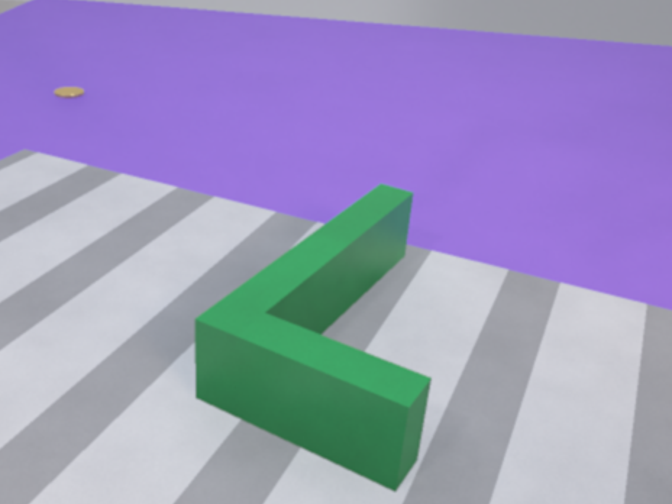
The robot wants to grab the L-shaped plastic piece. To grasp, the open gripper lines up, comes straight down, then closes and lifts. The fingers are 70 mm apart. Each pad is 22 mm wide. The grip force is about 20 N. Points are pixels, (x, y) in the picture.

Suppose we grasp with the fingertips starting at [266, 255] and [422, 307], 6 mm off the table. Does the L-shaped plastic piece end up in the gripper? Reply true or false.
true
